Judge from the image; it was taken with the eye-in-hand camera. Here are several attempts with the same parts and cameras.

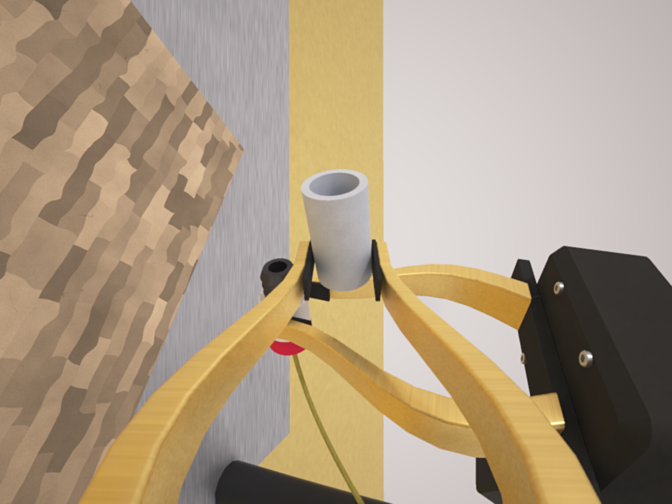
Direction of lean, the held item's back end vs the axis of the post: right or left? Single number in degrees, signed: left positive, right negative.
+4
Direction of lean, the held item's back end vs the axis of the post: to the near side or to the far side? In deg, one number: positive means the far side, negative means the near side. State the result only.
-3
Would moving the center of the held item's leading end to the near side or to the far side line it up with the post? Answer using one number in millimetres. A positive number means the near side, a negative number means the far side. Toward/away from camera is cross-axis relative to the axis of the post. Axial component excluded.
-11.1
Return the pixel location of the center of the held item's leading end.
(344, 272)
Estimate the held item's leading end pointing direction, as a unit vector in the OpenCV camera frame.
[0.11, 0.78, 0.61]

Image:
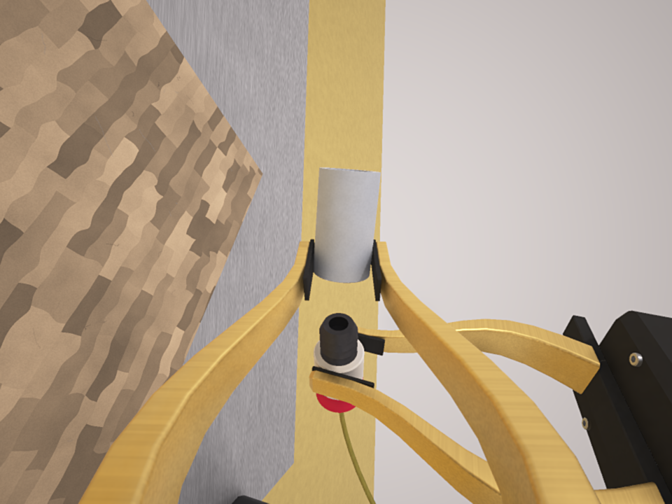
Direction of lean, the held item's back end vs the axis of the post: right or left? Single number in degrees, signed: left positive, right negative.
-5
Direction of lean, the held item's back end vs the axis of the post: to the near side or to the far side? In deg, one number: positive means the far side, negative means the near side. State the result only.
+16
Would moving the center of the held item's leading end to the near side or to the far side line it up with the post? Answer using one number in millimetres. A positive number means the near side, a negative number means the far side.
+6.5
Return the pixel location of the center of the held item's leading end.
(341, 272)
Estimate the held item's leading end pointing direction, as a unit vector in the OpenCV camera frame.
[-0.08, 0.96, 0.27]

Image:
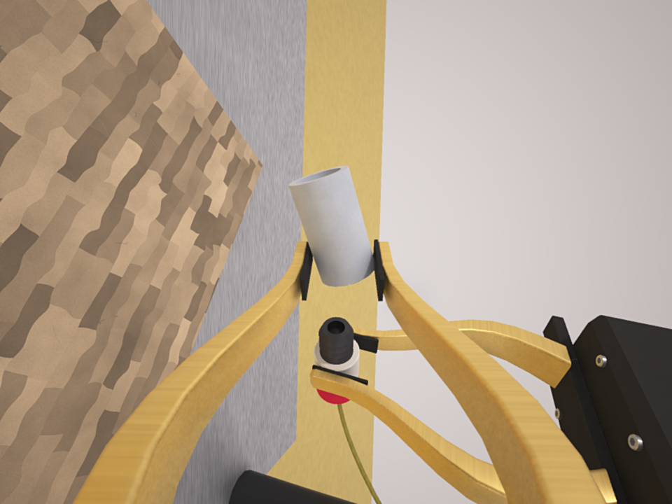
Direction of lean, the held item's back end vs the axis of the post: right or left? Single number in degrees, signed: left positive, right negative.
+16
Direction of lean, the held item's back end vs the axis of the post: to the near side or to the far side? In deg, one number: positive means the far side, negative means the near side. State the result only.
+14
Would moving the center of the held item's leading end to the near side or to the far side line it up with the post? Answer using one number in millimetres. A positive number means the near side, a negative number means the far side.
-0.1
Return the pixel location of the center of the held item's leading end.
(348, 272)
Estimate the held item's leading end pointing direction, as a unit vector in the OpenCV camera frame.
[0.29, 0.89, 0.35]

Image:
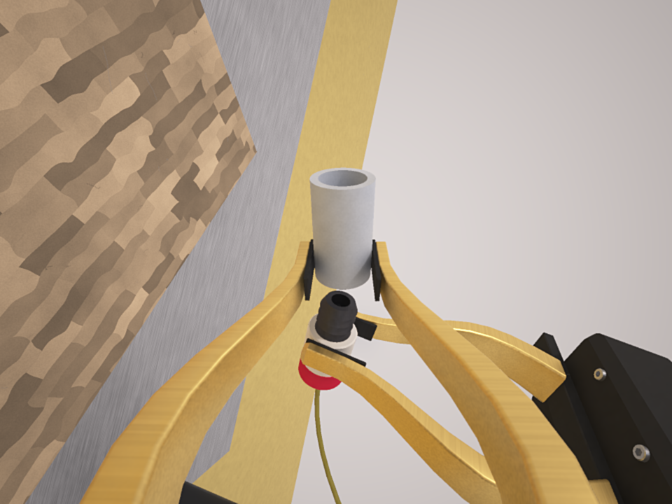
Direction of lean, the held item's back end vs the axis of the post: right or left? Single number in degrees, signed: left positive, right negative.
+12
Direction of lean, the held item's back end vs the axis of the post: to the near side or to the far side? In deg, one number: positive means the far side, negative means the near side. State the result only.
-3
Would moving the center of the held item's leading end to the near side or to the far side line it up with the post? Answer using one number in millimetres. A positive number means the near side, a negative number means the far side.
+1.9
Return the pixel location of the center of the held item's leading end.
(342, 272)
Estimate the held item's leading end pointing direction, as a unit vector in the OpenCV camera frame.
[0.01, 0.85, 0.53]

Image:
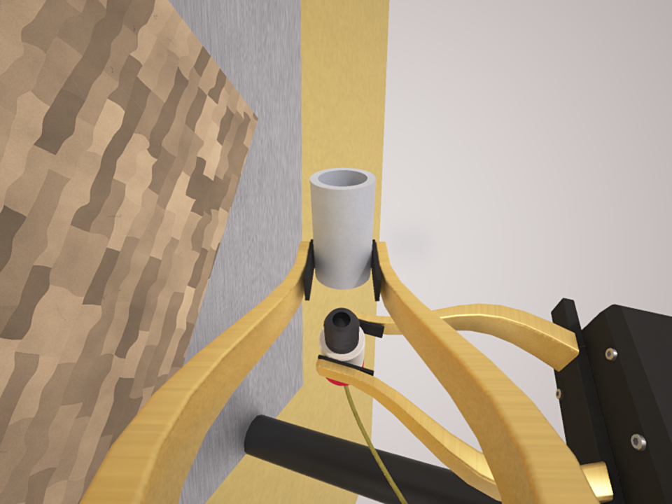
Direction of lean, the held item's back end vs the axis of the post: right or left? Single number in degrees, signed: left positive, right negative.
-1
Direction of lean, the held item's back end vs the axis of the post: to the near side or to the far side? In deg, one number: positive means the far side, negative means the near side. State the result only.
+13
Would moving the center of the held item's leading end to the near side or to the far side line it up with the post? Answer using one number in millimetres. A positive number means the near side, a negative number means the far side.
+5.9
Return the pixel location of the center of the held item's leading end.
(342, 272)
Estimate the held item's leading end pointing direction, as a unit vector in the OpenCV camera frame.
[0.01, 0.85, 0.53]

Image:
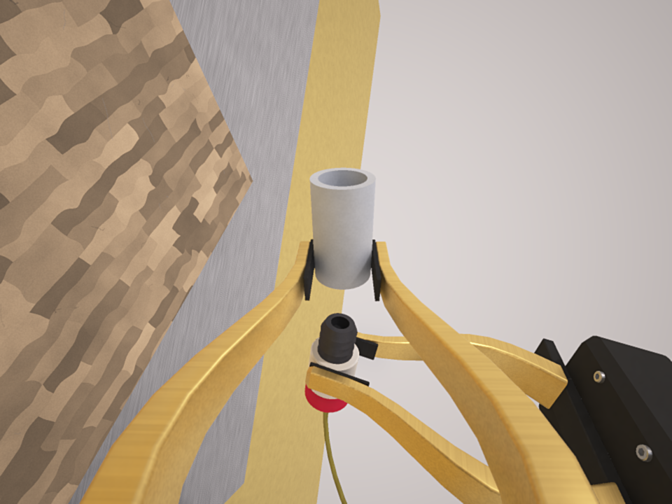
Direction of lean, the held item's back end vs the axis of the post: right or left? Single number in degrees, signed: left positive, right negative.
+8
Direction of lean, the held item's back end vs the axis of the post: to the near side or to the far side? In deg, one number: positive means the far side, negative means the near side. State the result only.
-5
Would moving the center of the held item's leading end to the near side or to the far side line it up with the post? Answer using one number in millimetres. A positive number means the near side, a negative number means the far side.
+1.7
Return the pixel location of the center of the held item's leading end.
(342, 272)
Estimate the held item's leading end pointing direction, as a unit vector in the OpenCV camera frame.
[0.01, 0.85, 0.53]

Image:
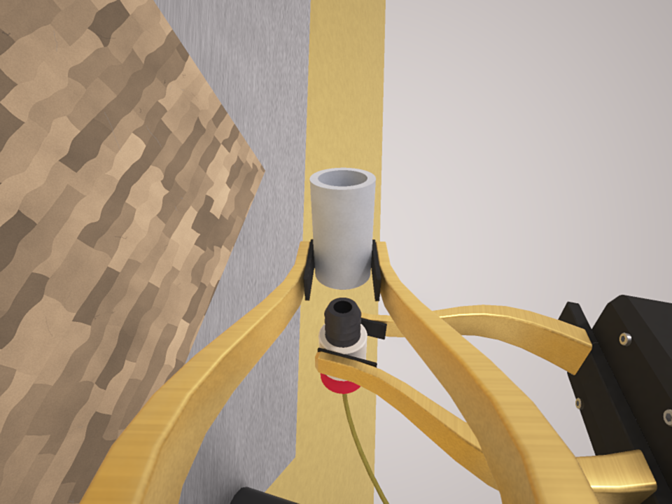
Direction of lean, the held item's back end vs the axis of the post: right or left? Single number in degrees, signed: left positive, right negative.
0
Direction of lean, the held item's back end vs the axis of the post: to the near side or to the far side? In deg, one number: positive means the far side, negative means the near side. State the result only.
0
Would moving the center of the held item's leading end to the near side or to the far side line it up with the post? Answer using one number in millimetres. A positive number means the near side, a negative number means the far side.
0.0
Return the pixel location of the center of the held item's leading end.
(342, 272)
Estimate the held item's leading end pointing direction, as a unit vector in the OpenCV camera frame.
[0.01, 0.85, 0.53]

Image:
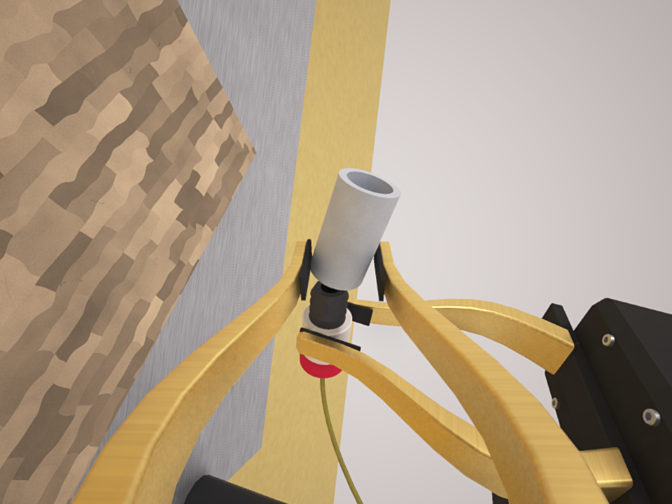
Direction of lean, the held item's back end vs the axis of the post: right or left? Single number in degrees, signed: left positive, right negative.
-12
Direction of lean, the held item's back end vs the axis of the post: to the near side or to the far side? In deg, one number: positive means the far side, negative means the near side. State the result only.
0
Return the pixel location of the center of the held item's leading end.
(336, 272)
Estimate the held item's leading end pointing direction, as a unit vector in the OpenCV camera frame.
[-0.29, 0.80, 0.52]
